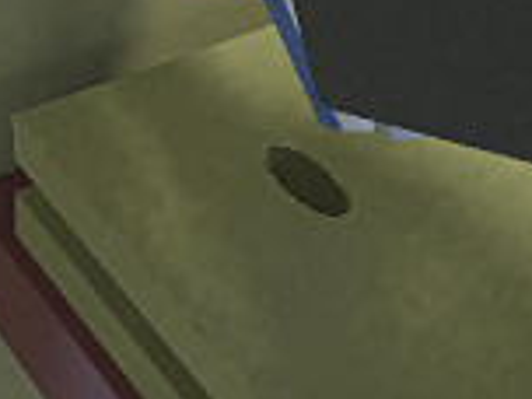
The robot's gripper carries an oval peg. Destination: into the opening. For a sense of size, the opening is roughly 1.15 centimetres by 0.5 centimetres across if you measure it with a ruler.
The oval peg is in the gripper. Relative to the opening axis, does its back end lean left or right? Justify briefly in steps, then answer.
Leading end at [351, 121]
10 mm back along its center line: [308, 25]
If it were straight, that would be at [360, 34]
The difference has a component of 53.4 px left
At about 11.56 px/mm, that's 53.4 / 11.56 = 4.6 mm
Its back end leans asin(4.6 / 10) = 27° that way, so its leading end points right
Final answer: Left

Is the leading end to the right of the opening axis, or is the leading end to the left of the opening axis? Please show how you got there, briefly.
Leading end at [351, 121], opening at [305, 177]
Gap along the axis ≈ 9.0 mm
Pushed straight in, it lands at [343, 194]
Its miss has a component of 39.6 px right
Scale that way ≈ 10.92 px/mm
Offset = 39.6 / 10.92 = 3.6 mm
Final answer: Right

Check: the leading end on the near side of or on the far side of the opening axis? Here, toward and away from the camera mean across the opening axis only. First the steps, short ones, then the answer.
Leading end at [351, 121], opening at [305, 177]
Gap along the axis ≈ 9.0 mm
Pushed straight in, it lands at [343, 194]
Its miss has a component of 11.0 px to the near side
Scale that way ≈ 6.86 px/mm
Offset = 11.0 / 6.86 = 1.6 mm
Final answer: Near side

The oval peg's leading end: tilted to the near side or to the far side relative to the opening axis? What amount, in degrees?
Near side, 18°

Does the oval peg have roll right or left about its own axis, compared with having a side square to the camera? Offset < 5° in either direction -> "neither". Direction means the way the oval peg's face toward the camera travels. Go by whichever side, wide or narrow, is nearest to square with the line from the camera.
Right
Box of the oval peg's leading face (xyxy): [318, 111, 385, 131]
